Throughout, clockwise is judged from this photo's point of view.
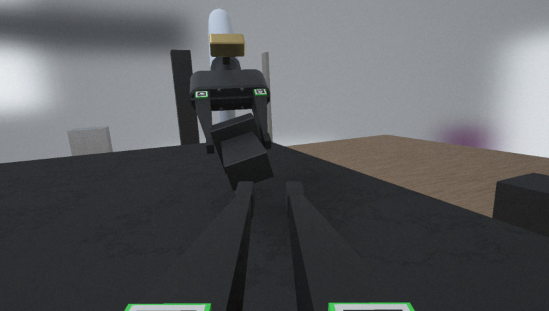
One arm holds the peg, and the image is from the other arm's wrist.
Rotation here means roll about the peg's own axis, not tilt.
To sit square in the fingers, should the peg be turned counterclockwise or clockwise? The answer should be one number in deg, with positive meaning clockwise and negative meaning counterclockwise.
15
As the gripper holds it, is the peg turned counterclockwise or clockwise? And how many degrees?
Counterclockwise, 15°
